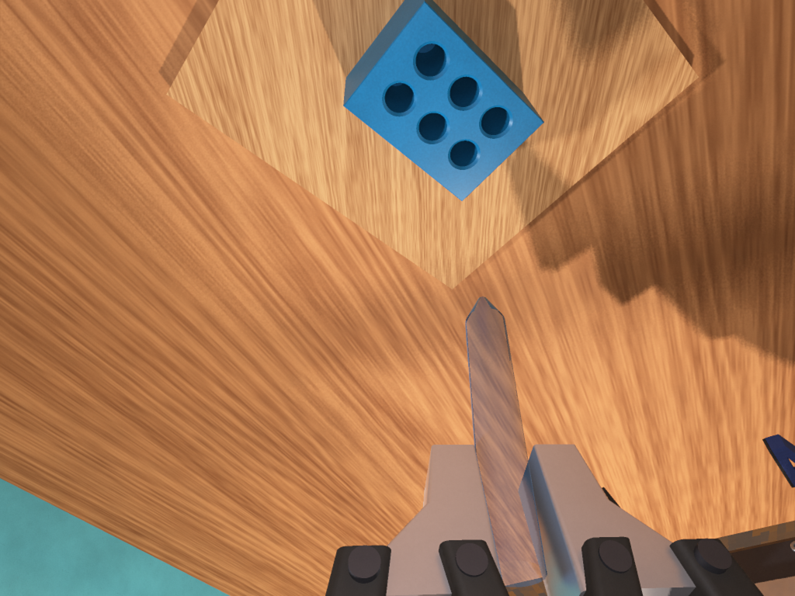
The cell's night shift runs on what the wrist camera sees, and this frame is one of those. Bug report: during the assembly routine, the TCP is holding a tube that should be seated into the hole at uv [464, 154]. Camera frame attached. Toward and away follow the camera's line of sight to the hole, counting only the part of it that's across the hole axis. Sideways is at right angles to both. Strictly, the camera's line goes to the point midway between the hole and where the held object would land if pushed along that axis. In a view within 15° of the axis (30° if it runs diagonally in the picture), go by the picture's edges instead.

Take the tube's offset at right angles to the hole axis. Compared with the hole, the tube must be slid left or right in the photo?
Right

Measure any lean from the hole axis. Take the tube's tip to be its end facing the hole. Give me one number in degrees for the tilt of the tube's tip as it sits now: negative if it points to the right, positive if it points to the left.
-5°

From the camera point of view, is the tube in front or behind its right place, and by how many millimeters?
Behind, 1.4 mm

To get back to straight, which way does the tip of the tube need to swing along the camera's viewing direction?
Toward the camera

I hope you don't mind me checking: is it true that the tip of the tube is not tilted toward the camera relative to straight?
Yes

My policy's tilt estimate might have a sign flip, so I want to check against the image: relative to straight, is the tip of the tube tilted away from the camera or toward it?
The tip is tilted away from the camera.
